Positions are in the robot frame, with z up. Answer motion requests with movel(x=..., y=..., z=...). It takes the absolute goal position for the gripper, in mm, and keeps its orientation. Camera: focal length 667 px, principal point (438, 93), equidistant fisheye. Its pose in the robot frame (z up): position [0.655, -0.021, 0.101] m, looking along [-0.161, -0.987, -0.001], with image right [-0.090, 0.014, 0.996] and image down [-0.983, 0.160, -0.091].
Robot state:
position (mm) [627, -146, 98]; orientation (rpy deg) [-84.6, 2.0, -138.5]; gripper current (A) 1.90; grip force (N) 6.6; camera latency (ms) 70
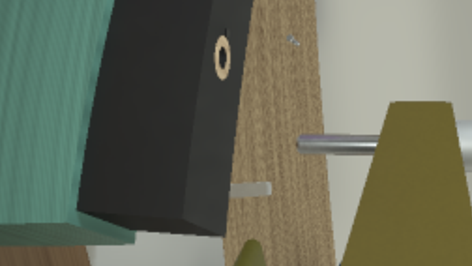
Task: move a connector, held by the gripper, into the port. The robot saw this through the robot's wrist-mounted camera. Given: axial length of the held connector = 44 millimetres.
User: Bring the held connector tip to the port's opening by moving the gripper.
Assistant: movel(x=645, y=-141, z=87)
